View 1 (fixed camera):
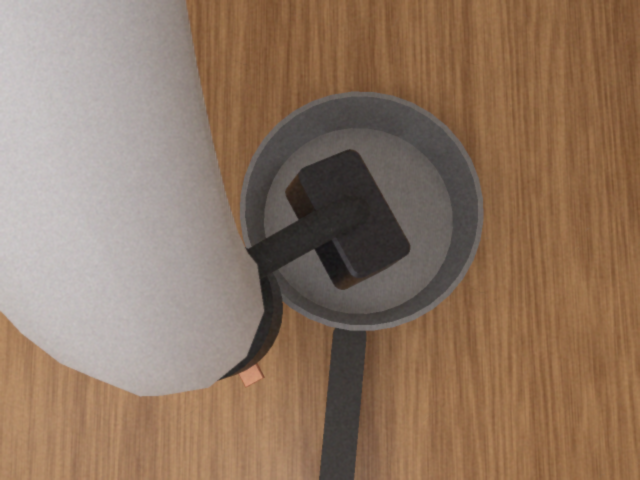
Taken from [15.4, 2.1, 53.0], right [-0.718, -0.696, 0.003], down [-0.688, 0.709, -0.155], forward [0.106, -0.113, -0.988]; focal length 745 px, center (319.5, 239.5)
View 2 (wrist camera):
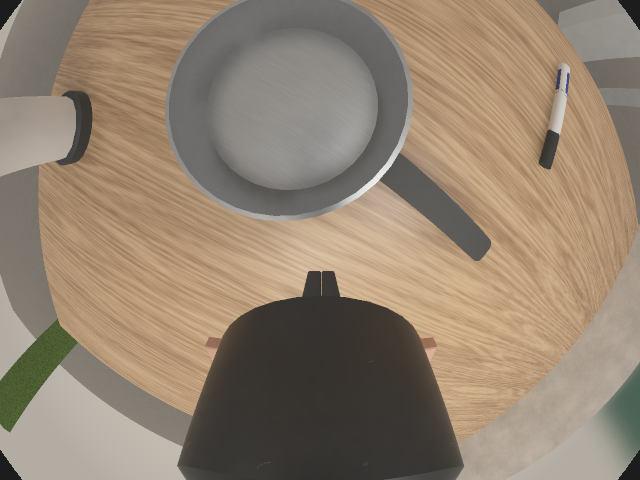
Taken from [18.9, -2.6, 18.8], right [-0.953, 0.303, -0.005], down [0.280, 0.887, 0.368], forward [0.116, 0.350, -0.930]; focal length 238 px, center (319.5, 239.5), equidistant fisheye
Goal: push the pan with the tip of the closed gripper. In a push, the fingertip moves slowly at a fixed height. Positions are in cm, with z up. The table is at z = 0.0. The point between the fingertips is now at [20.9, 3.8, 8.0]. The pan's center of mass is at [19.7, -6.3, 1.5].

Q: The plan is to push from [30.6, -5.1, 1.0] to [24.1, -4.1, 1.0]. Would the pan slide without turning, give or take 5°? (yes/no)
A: no
